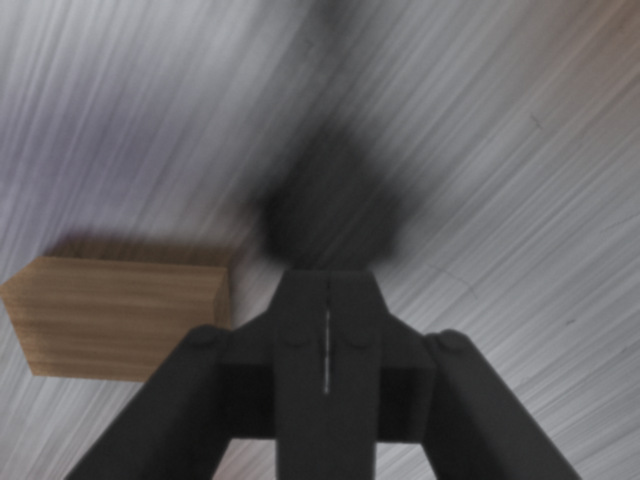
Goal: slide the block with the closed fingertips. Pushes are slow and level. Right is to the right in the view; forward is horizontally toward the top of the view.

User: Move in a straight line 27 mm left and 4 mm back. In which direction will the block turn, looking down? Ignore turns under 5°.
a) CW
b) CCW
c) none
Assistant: c
